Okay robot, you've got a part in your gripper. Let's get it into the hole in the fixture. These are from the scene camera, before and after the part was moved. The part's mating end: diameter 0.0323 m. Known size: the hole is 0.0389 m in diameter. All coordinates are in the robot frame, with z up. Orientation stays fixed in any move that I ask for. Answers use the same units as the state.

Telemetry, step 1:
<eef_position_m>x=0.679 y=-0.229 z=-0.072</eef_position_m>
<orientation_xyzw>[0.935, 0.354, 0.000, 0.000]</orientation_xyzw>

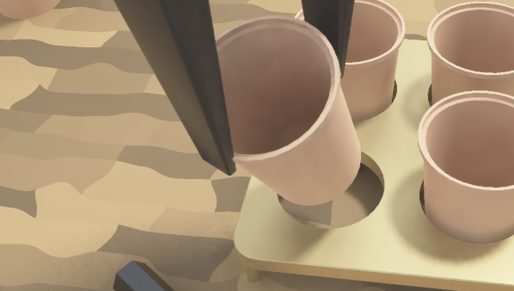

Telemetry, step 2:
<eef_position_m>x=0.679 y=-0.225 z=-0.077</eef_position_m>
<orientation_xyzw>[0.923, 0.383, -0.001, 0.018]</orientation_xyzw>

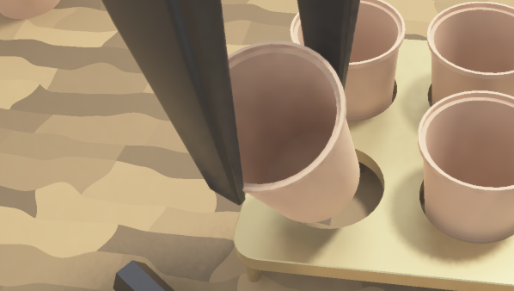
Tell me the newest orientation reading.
[0.923, 0.383, -0.001, 0.018]

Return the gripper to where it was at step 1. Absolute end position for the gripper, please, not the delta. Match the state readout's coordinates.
x=0.679 y=-0.229 z=-0.072
